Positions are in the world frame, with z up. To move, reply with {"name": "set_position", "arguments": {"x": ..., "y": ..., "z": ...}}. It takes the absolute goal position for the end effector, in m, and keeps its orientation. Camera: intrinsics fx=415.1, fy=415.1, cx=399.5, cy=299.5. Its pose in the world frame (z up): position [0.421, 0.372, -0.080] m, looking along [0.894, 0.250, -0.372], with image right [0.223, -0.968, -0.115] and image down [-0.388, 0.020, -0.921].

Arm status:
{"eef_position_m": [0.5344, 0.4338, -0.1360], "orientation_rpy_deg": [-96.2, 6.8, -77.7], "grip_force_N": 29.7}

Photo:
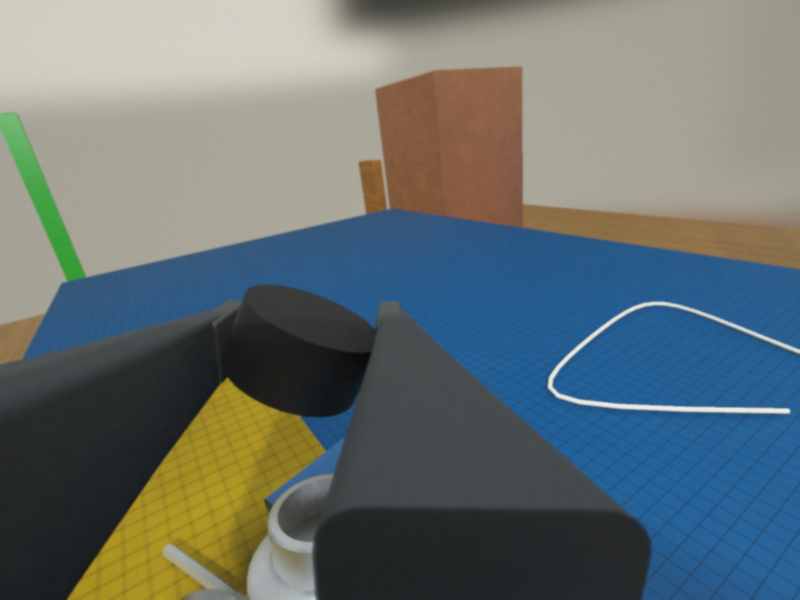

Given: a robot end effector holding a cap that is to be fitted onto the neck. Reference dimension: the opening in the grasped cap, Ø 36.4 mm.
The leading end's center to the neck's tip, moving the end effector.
{"name": "set_position", "arguments": {"x": 0.5300, "y": 0.4316, "z": -0.1845}}
